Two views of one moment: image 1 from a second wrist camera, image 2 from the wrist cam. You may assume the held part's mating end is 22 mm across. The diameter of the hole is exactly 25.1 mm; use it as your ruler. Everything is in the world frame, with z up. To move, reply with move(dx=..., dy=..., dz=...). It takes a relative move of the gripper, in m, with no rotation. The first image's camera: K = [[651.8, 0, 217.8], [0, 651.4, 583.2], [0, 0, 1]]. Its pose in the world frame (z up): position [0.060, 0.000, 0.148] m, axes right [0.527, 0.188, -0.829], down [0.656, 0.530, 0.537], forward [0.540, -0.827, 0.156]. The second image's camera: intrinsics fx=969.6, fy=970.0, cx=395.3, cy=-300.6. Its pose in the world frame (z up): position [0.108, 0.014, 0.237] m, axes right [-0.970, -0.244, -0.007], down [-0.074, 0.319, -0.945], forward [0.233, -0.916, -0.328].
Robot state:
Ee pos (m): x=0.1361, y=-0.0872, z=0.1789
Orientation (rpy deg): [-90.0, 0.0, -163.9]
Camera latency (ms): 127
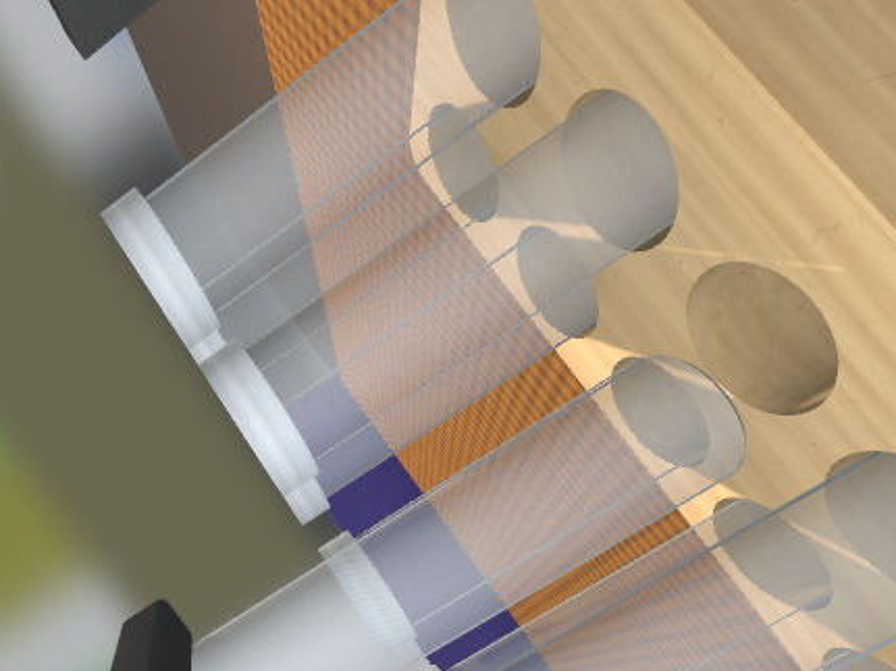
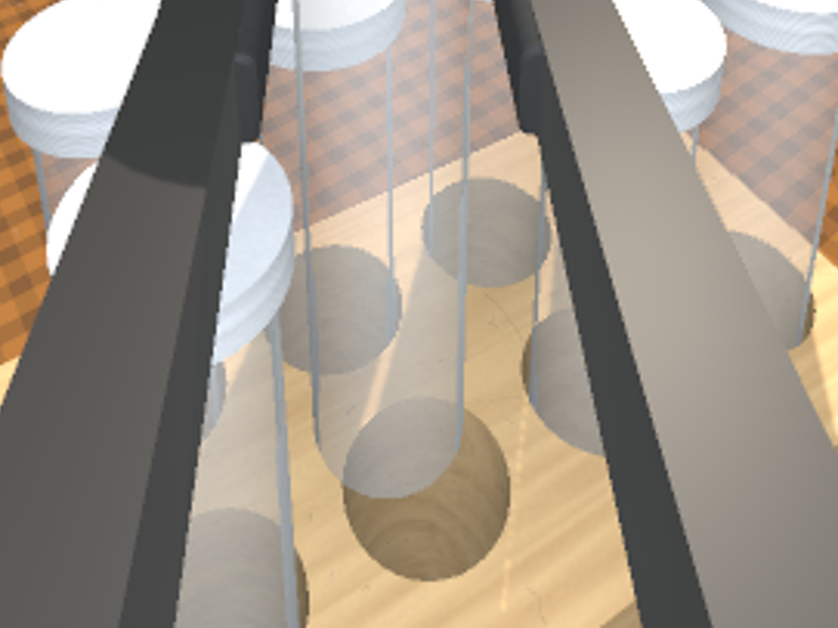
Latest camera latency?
127 ms

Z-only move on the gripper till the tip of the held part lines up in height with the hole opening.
move(dx=0.0000, dy=0.0000, dz=-0.0104)

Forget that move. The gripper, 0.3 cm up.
move(dx=0.0000, dy=0.0000, dz=0.0030)
